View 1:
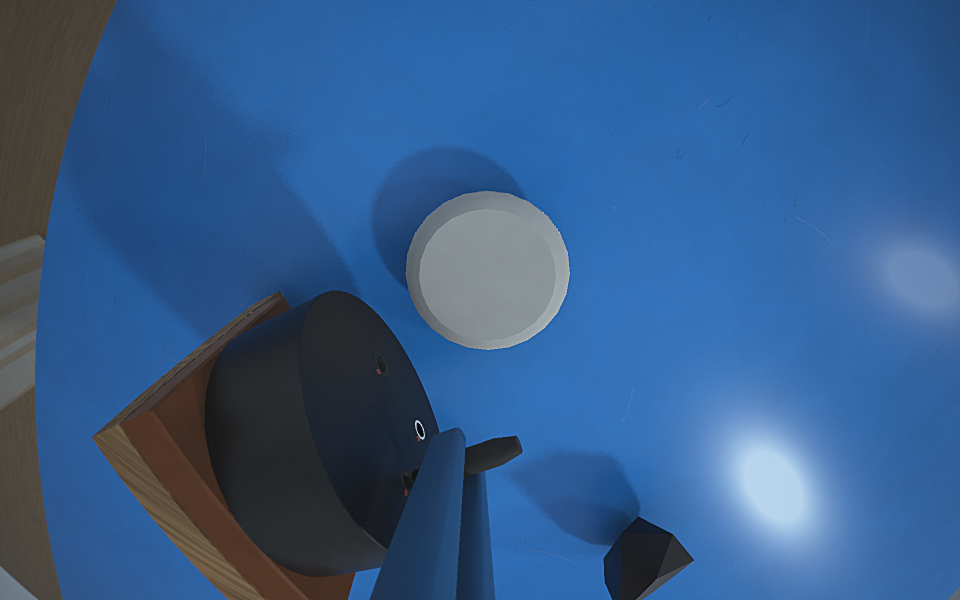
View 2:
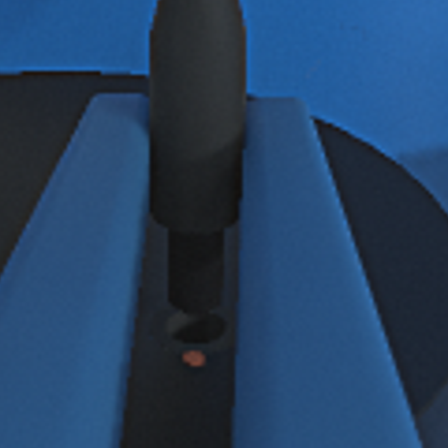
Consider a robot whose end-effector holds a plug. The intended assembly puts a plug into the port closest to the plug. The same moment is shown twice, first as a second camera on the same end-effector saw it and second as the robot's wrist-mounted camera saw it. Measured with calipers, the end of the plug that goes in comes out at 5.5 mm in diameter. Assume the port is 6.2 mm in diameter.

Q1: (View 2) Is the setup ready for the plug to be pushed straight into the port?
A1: Yes. It's lined up and straight, so slide it straight in.
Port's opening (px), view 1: (407, 481)
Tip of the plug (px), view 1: (414, 478)
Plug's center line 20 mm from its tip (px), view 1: (469, 461)
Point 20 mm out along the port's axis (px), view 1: (462, 464)
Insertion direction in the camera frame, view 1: [-0.91, 0.38, 0.15]
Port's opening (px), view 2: (195, 327)
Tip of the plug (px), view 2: (195, 304)
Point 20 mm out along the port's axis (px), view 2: (197, 152)
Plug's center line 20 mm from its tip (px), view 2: (197, 127)
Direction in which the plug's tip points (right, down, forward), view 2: [-0.03, 0.84, 0.54]
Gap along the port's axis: 2.5 mm
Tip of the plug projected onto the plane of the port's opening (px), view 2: (195, 325)
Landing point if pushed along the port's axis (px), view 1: (407, 480)

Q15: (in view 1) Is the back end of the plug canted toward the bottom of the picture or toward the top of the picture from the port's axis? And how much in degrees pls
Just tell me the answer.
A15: 0°
